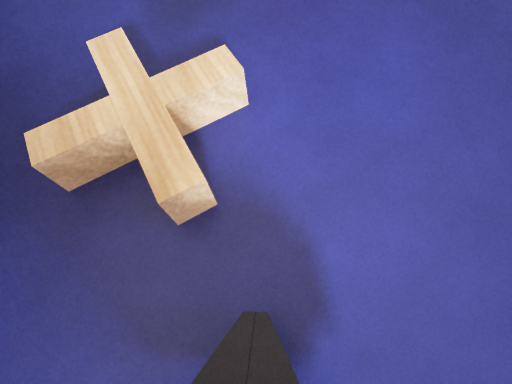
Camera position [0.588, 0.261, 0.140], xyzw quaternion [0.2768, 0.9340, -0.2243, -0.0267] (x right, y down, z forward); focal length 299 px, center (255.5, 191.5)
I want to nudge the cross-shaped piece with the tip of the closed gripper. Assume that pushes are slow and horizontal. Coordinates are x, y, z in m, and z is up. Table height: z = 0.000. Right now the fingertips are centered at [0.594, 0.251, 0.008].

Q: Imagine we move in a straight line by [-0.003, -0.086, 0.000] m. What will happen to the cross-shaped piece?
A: It slides along with almost no turn.

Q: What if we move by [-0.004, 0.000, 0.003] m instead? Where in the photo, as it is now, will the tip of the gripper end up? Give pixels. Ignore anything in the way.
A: [264, 316]

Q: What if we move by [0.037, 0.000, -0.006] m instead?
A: [180, 375]

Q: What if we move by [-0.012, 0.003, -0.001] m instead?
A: [283, 312]
